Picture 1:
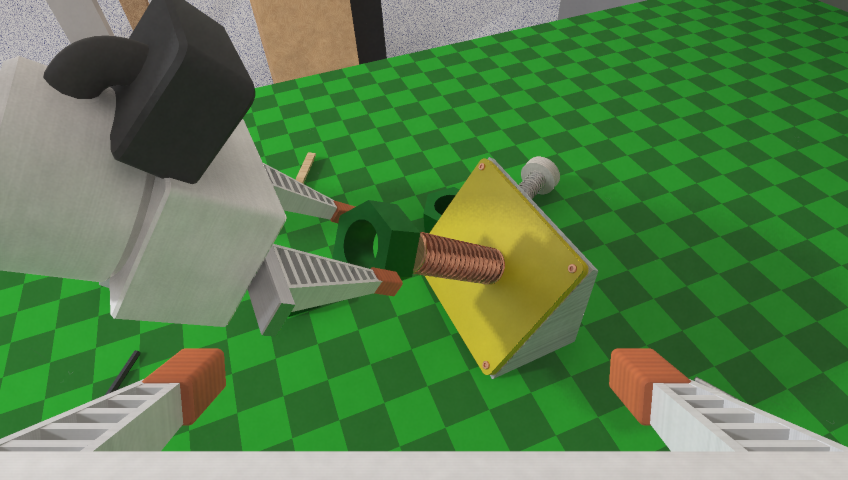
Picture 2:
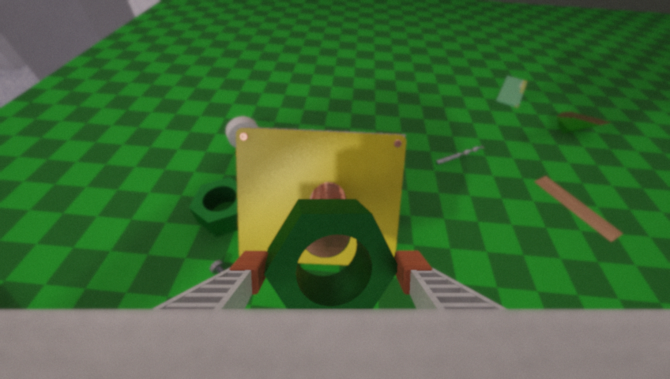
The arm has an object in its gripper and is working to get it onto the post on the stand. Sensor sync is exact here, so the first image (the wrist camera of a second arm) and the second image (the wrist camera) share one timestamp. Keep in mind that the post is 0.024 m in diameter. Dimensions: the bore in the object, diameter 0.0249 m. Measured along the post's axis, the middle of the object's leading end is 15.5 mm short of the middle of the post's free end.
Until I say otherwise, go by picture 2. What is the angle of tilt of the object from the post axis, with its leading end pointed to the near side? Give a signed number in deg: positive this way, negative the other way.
-1.5

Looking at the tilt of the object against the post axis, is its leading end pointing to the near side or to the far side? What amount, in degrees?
Far side, 1.5°

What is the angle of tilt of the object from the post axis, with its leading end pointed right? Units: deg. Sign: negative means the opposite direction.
-10.2

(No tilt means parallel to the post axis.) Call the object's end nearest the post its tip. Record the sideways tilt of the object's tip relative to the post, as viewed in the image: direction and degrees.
Left, 10.2°

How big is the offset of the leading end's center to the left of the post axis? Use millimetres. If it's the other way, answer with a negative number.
-0.6
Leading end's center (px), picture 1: (389, 246)
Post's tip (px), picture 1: (411, 251)
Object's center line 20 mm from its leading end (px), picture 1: (360, 244)
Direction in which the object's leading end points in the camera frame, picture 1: [0.65, 0.05, 0.76]
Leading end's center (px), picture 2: (325, 246)
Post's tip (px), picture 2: (325, 234)
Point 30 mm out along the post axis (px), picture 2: (322, 266)
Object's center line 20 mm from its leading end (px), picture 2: (334, 270)
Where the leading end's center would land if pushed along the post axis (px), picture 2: (326, 232)
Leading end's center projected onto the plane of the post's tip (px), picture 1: (412, 250)

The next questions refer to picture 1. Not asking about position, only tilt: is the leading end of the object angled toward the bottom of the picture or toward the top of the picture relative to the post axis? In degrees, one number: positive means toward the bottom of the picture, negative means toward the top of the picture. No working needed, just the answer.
-5.1

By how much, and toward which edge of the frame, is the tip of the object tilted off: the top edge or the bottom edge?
5.1° toward the top edge
